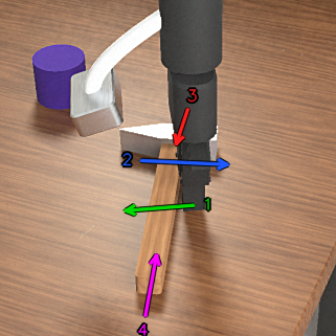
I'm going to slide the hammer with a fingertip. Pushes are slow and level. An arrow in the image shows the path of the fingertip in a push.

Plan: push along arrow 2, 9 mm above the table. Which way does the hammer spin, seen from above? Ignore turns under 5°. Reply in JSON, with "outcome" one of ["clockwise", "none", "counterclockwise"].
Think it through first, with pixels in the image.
The push goes from [141, 160] to [227, 164].
In the image, it goes mostly right.
The center of mass is at [176, 149].
The push's line passes below the center of mass.
Pushing right, below the center of mass, turns it counterclockwise.
Answer: {"outcome": "counterclockwise"}
